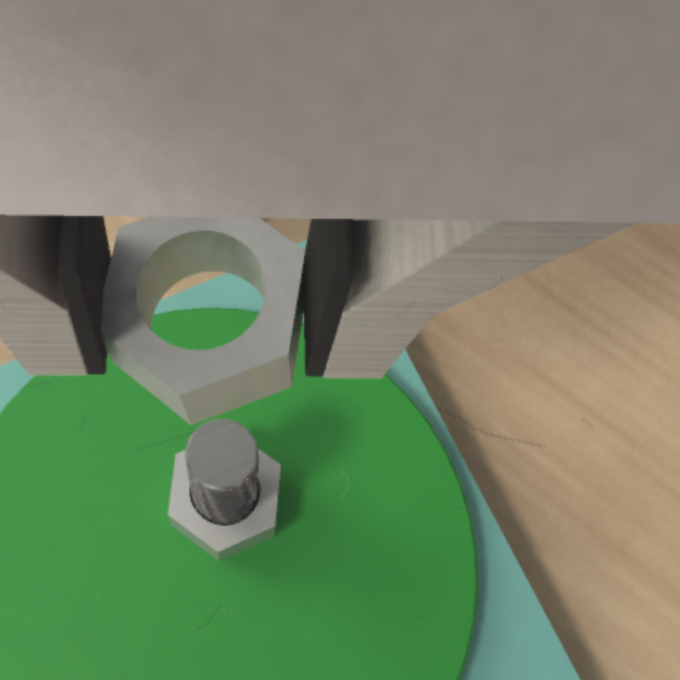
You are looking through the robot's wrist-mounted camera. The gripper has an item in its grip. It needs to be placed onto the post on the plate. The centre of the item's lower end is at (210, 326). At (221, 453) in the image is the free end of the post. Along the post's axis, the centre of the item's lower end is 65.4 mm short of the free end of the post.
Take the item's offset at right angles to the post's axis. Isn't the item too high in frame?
No
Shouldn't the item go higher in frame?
Yes
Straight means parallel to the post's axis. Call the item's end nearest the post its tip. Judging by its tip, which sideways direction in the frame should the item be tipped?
Left
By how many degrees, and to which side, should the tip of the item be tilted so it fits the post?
4° to the left
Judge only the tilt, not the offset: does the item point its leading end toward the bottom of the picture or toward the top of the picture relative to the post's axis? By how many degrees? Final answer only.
down, 1 degree
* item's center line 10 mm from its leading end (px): (200, 289)
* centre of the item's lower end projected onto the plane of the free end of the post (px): (222, 469)
